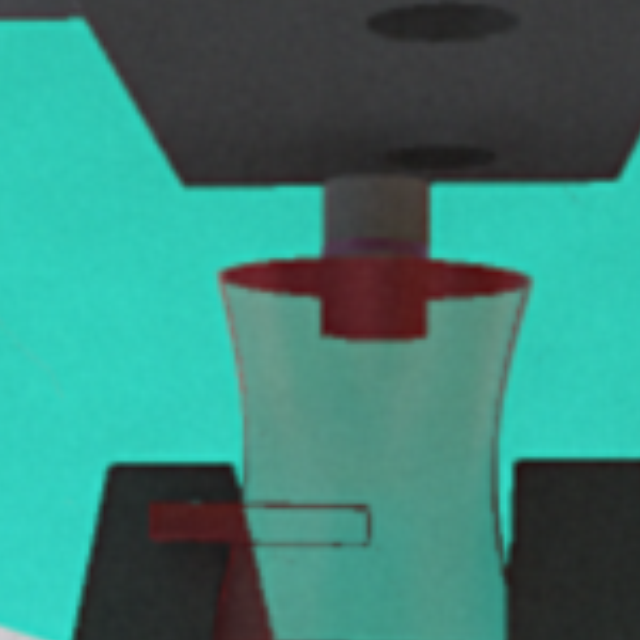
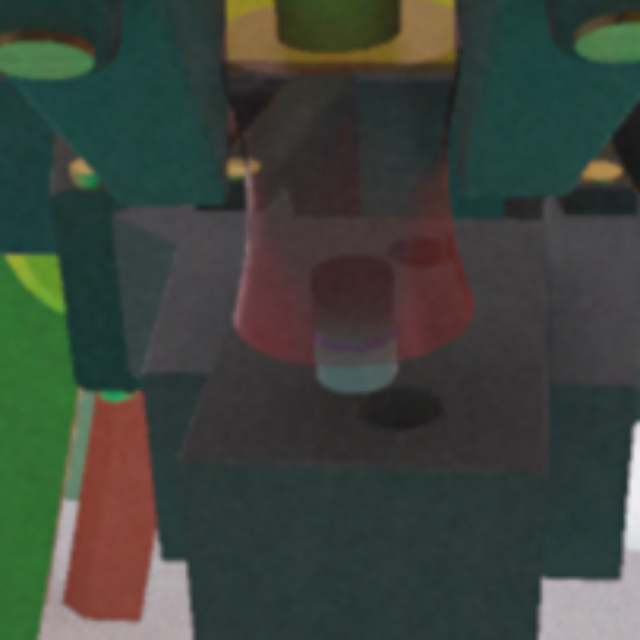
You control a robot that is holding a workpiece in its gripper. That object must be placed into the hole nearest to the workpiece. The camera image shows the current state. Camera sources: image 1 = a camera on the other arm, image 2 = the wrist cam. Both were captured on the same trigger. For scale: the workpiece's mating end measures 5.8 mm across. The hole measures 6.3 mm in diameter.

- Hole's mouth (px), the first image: (436, 158)
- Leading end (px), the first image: (377, 184)
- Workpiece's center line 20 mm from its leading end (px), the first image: (368, 554)
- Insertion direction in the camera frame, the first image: [0.00, -1.00, 0.06]
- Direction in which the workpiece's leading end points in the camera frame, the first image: [0.03, -1.00, 0.05]
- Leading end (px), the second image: (356, 374)
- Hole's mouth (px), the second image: (399, 407)
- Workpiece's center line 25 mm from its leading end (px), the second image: (339, 32)
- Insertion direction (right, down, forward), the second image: [0.04, 0.84, 0.54]
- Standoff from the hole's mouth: 0.002 m
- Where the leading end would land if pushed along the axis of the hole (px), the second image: (357, 395)
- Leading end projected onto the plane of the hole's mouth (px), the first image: (376, 153)

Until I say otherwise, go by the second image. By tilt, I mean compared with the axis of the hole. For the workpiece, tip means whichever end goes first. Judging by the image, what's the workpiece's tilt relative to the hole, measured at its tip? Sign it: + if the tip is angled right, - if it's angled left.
2°

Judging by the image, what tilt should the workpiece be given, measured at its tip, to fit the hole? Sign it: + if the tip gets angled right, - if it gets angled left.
-2°

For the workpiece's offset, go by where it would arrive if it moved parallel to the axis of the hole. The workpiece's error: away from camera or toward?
Away from the camera.

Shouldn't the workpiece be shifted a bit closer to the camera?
Yes

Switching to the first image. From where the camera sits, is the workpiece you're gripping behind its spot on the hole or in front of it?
In front
